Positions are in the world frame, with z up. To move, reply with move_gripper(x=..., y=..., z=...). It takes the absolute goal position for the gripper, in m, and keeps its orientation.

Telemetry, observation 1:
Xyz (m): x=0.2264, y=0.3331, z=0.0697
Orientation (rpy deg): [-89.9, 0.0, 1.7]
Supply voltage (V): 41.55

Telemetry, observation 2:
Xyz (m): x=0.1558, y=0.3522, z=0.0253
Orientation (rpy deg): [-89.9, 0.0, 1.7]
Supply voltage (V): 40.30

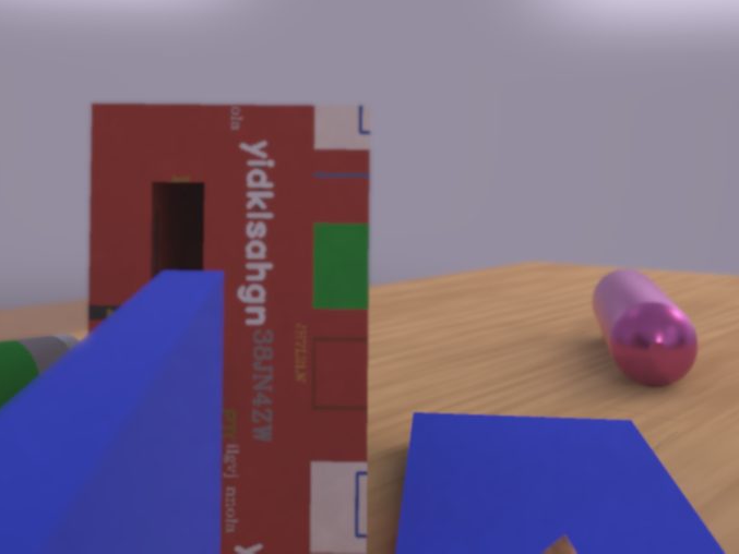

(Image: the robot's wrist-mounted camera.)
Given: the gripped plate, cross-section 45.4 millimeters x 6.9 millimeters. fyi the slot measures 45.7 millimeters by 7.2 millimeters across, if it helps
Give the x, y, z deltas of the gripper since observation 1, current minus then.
x=-0.0706, y=0.0191, z=-0.0444
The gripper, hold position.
move_gripper(x=0.1558, y=0.3522, z=0.0253)
